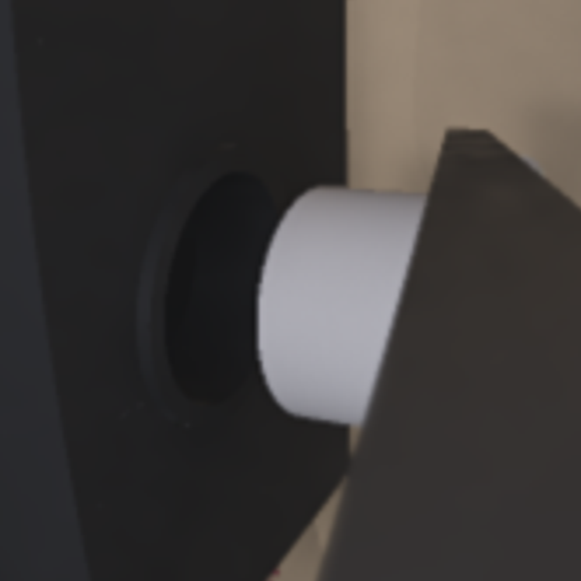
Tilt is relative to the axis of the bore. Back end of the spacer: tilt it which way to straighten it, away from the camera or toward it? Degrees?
Away from the camera, 5°

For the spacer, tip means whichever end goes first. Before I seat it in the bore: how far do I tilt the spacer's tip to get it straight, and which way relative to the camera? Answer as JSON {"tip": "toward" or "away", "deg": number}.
{"tip": "toward", "deg": 5}

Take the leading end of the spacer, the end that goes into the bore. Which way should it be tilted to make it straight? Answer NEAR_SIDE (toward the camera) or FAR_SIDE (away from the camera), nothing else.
NEAR_SIDE

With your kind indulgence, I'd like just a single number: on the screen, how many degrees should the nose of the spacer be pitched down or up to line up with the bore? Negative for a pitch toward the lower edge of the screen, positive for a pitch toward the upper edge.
+3°

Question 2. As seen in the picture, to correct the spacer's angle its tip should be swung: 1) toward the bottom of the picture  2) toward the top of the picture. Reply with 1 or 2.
2

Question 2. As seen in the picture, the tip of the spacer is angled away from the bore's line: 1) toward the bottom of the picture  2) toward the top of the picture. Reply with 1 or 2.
1

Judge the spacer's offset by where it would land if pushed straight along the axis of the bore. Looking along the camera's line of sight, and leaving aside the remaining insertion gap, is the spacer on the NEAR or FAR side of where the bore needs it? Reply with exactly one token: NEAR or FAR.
FAR

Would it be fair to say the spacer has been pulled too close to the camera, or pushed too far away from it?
pushed

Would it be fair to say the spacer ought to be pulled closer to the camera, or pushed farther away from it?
pulled
